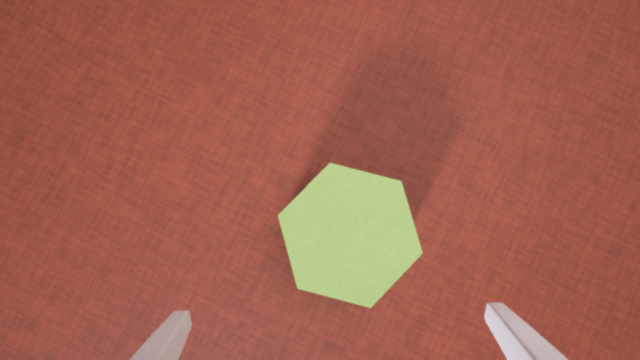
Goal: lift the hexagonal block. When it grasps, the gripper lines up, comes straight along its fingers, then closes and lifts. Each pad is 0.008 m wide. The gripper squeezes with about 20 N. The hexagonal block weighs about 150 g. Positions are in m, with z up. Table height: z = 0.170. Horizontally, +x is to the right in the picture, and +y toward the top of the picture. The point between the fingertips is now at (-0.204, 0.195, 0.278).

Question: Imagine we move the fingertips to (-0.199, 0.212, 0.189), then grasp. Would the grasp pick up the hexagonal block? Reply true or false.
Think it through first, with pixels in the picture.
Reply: Open fingertips: (257, 237) and (416, 233)
Their height above the table: 0.019 m
Way in: clear.
The fingers overlap it by 0.026 m from their tips.
Width at the pads: 0.072 m
Once gripped, the pads press on it about 5° from head-on.
Weight: about 150 g
Center of mass: (346, 230)
The pads can hold that.
Answer: true

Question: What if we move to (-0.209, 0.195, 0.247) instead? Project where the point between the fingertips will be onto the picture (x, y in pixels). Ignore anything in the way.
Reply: (321, 288)

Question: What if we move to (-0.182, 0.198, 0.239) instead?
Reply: (381, 277)

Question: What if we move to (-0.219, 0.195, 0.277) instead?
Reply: (291, 313)

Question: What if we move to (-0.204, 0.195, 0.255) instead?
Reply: (334, 293)

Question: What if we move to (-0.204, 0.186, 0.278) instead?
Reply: (338, 342)

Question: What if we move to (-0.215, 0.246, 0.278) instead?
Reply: (302, 158)

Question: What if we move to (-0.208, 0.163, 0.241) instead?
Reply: (322, 359)
